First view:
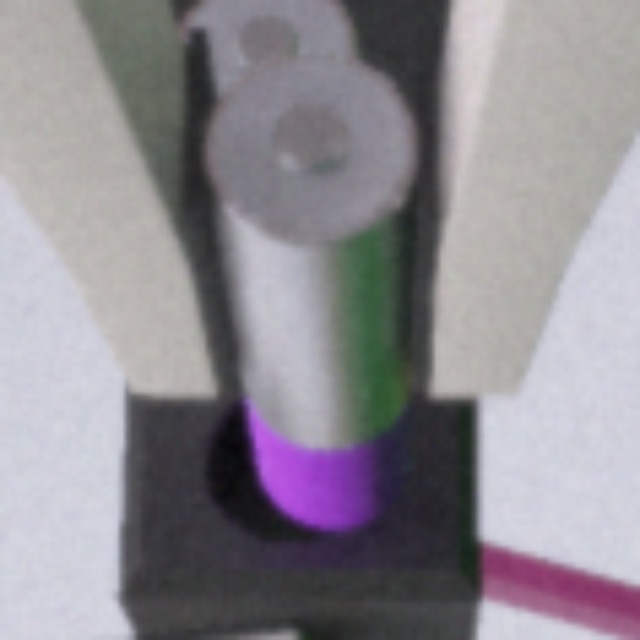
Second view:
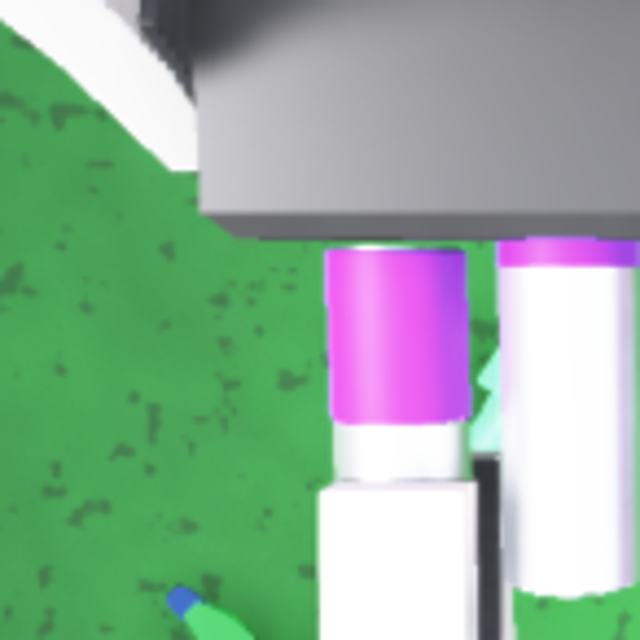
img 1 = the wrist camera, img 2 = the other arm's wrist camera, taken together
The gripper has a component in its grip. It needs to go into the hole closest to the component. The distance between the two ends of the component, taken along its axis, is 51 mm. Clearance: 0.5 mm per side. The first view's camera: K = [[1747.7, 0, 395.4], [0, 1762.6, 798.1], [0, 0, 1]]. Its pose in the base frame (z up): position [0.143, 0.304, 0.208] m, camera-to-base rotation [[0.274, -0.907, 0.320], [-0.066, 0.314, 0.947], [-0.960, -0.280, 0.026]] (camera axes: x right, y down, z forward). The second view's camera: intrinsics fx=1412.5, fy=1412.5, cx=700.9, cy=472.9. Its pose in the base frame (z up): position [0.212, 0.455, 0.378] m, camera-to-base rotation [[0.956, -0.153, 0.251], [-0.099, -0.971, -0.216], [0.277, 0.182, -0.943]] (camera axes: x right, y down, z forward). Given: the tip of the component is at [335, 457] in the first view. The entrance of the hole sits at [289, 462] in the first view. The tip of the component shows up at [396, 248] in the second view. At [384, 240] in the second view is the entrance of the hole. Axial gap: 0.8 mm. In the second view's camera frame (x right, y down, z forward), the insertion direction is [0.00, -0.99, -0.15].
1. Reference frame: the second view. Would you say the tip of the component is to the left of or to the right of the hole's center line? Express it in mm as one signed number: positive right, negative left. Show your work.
Tip at [396, 248], hole at [384, 240]
Gap along the axis ≈ 0.8 mm
Pushed straight in, it lands at [396, 241]
Its miss has a component of 11.6 px right
Scale that way ≈ 10.05 px/mm
Offset = 11.6 / 10.05 = 1.2 mm
So: +1.2
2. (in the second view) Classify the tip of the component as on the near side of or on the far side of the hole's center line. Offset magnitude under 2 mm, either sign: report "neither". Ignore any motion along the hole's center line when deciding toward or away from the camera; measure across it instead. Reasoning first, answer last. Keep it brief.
The second view: tip at [396, 248], hole at [384, 240]
The first view: tip at [335, 457], hole at [289, 462]
Let g be the gap along the axis, d the offset away from the second view's camera, and s the offset to the right in the second view
s ≈ 1.2 mm
In the second view it looks 0.8 mm out along the axis: 1.0 g + 0.01 d = 0.8
In the first view it looks 4.3 mm across the axis (right is positive): 0.94 d + 0.35 s = 4.3
Solving: g = 0.8 mm, d = 4.1 mm
So: Far side
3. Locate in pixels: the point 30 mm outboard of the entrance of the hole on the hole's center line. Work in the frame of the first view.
[266, 304]
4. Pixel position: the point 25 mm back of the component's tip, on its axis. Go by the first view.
[325, 328]
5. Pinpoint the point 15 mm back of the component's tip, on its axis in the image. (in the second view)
[401, 393]
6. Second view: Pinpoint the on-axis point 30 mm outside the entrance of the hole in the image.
[394, 534]
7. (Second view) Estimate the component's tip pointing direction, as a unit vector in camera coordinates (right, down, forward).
[0.00, -0.99, -0.15]
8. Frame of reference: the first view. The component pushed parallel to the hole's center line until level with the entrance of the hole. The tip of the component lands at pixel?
[335, 460]
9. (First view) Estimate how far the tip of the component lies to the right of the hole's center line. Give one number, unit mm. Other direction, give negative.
+4.4
